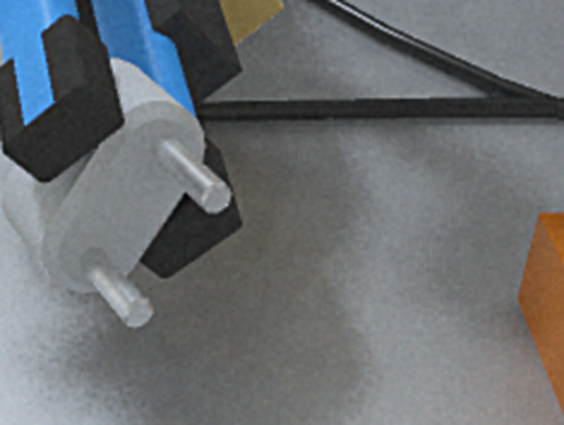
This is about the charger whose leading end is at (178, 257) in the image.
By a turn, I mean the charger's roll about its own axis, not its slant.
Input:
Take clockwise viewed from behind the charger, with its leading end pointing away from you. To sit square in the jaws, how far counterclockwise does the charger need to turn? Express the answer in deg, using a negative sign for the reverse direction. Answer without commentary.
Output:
10
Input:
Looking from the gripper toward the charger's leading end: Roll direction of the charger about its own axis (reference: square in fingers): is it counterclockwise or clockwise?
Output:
Clockwise
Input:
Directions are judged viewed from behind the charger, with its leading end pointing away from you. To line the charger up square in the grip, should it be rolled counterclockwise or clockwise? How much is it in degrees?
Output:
10° counterclockwise
